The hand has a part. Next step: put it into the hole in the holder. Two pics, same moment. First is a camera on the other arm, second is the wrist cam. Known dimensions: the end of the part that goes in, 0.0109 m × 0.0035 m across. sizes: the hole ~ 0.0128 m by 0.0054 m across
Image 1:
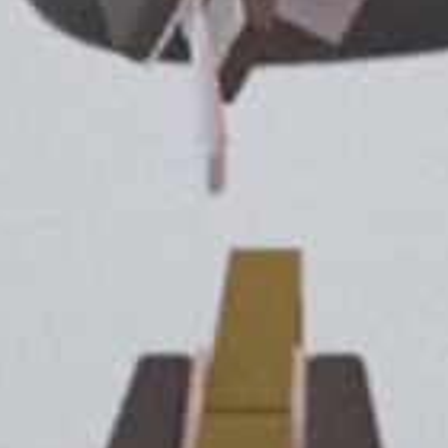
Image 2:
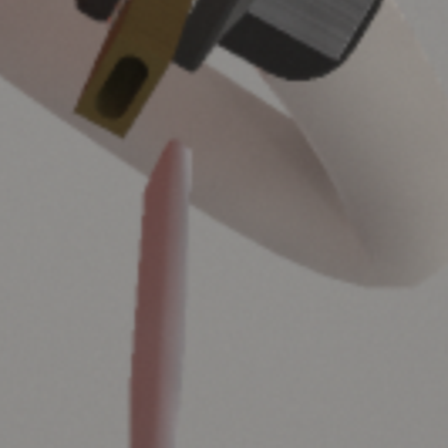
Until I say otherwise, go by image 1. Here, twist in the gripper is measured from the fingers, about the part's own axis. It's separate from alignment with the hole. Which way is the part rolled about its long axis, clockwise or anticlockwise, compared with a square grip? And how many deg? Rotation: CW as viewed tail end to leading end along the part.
clockwise, 26.1°
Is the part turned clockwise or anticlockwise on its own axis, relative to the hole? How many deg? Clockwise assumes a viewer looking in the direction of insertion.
anticlockwise, 3.3°
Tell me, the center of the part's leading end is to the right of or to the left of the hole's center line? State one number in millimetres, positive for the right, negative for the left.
-9.9
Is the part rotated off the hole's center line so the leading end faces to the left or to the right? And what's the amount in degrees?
right, 8.3°
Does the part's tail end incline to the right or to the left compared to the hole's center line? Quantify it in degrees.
left, 8.3°
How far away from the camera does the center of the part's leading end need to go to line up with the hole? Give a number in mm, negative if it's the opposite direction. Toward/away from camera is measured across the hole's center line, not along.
6.7
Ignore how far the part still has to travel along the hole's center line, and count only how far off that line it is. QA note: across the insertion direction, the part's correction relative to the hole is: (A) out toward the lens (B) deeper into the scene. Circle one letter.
B
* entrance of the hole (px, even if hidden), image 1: (267, 305)
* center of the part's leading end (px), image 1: (215, 173)
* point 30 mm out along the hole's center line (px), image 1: (278, 207)
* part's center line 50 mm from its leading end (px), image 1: (201, 56)
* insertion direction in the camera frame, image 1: [0.00, 0.27, -0.96]
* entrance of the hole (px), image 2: (121, 88)
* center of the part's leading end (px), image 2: (167, 157)
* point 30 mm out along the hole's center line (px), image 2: (79, 193)
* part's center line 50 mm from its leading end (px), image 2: (154, 414)
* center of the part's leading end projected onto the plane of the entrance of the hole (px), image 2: (193, 75)
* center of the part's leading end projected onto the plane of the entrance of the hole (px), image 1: (198, 247)
